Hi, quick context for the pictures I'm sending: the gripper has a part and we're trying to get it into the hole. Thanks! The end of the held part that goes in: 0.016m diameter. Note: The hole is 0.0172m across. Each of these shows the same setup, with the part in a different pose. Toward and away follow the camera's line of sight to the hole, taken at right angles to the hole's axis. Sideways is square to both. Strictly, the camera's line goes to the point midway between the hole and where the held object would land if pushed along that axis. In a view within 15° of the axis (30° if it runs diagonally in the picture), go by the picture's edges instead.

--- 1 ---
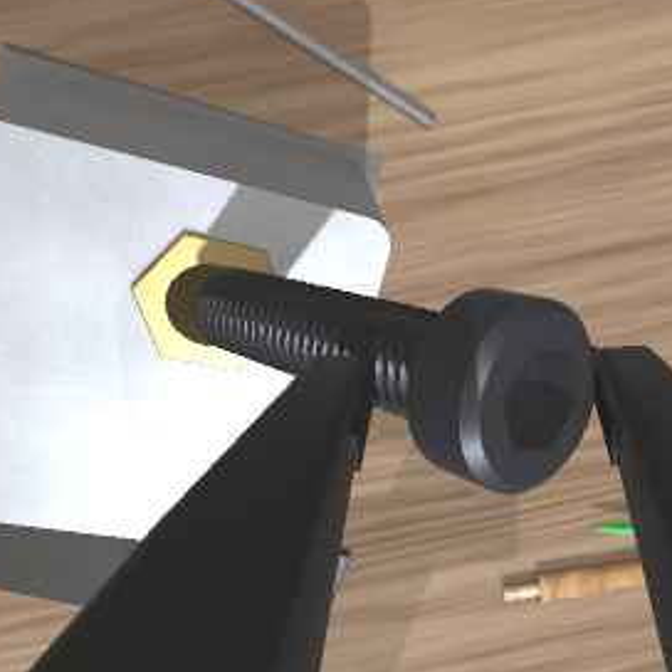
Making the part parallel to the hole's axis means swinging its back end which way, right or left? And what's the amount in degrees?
Left, 29°

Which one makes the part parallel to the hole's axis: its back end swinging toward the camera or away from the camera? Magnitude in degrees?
Away, 19°

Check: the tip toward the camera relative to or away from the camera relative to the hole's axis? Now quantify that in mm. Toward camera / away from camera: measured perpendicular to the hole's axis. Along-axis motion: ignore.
Toward, 2.3 mm

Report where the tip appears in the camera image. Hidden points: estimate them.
[232, 308]

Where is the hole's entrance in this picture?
[212, 305]

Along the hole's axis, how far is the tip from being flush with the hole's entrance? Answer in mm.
5.1 mm

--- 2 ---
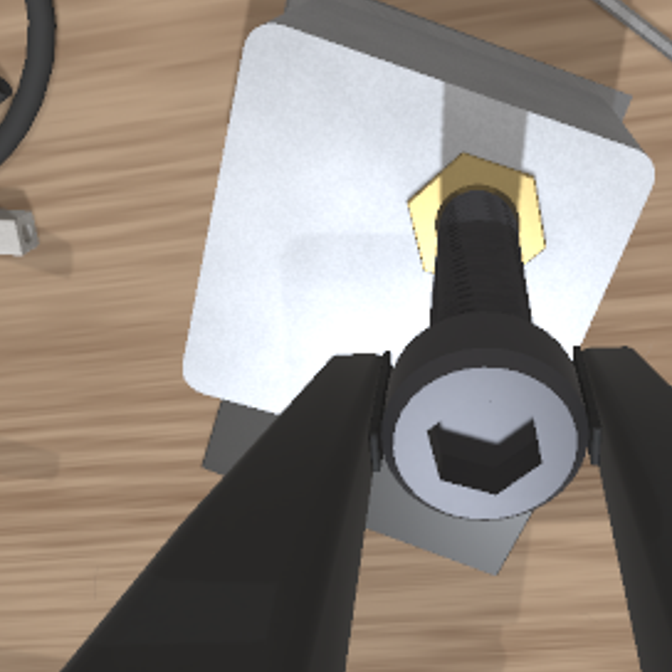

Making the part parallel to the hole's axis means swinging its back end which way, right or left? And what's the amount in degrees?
0°

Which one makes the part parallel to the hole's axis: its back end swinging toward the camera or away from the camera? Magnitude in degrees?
0°

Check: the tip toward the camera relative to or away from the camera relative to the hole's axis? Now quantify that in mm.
0.0 mm

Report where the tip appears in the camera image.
[477, 227]

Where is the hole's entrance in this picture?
[477, 226]

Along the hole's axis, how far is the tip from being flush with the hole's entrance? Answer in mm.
0.7 mm

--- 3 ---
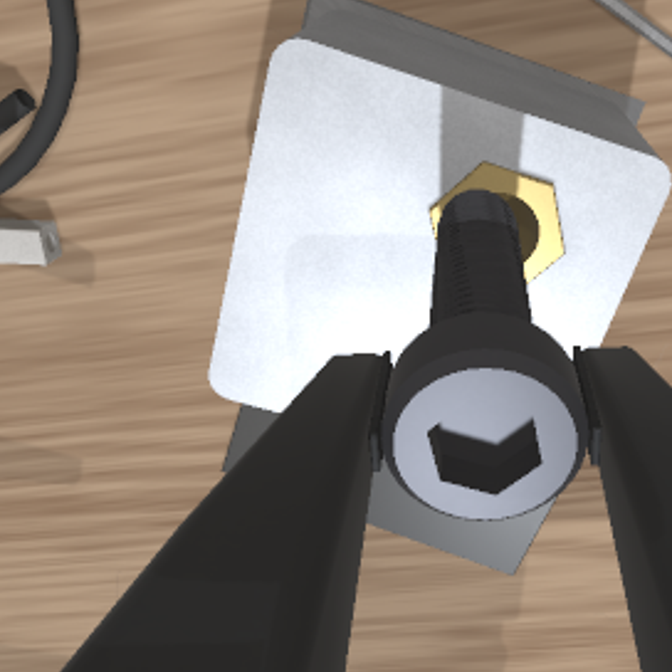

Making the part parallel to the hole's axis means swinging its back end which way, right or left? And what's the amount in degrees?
0°

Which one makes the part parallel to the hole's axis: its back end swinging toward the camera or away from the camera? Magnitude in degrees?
0°

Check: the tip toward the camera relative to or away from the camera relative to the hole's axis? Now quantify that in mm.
Toward, 3.1 mm

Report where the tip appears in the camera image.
[477, 226]

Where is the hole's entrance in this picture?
[497, 233]

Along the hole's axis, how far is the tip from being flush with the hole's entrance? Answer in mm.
3.3 mm

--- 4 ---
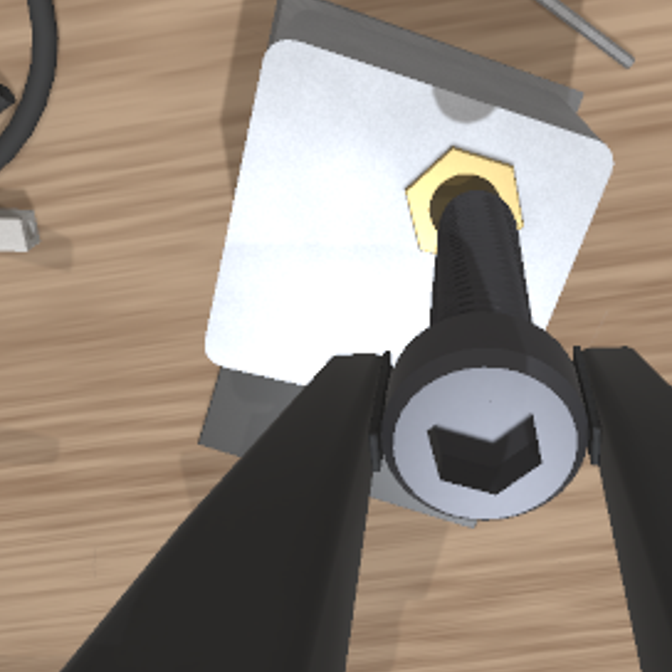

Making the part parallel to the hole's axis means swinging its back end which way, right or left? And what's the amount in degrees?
Right, 5°

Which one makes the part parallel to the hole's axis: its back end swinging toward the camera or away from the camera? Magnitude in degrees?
Away, 2°

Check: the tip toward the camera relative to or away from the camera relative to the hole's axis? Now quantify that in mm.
Toward, 6.0 mm

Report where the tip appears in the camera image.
[477, 227]

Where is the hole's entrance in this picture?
[465, 209]

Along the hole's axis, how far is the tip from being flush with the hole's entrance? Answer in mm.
28.7 mm

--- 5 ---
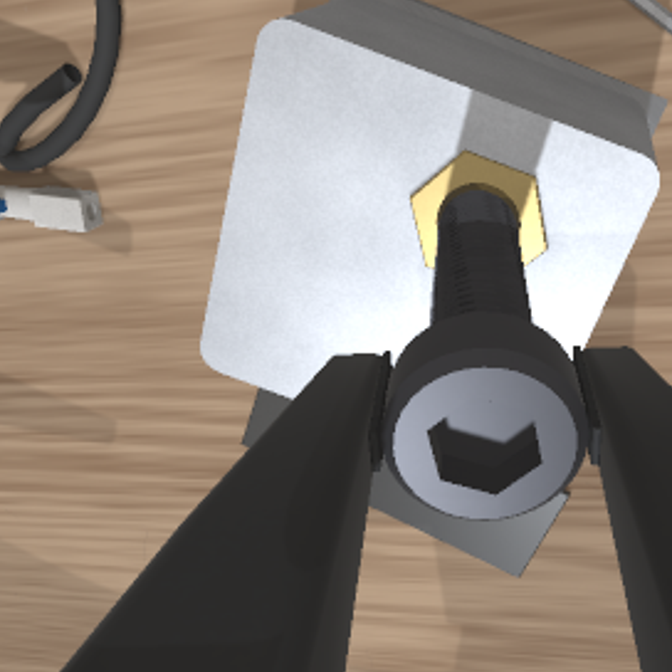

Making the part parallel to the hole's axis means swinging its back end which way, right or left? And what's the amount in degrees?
Left, 8°

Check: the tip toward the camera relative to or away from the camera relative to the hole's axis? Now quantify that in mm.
Away, 0.2 mm

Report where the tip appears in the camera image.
[477, 227]

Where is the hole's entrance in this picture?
[478, 224]

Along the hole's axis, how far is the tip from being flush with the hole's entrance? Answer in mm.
1.2 mm
